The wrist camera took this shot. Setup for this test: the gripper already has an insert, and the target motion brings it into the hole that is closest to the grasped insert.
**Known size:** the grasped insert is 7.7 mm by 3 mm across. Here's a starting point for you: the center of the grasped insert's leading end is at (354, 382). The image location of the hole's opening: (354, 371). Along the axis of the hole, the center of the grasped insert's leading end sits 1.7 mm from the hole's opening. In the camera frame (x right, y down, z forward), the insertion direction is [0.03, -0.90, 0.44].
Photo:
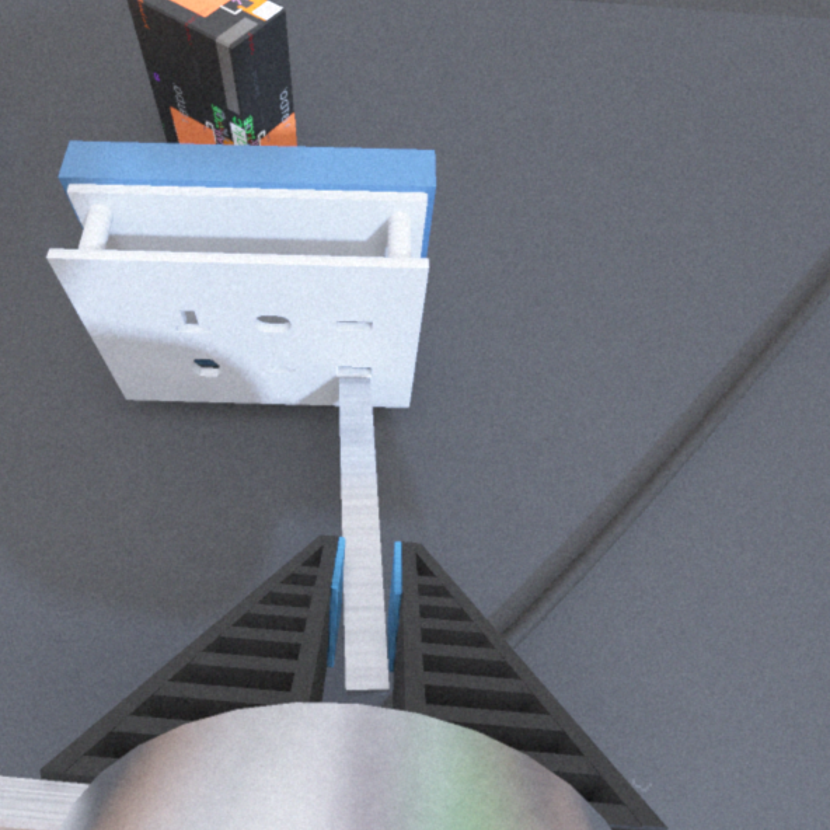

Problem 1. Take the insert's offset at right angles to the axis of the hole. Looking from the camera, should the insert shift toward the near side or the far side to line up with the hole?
Near side
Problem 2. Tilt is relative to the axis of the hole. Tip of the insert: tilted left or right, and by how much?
Left by 3°
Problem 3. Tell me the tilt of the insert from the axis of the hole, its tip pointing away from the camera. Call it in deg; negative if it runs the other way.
+10
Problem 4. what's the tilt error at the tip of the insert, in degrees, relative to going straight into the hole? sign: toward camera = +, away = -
-10°
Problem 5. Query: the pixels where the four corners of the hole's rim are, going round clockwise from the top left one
(337, 367), (370, 368), (370, 376), (338, 375)
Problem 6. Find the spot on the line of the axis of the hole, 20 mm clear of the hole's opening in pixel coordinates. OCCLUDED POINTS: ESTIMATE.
(351, 442)
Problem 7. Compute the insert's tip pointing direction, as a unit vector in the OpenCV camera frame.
[-0.03, -0.81, 0.59]
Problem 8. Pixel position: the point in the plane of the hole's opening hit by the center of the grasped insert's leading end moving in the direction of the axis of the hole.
(354, 376)
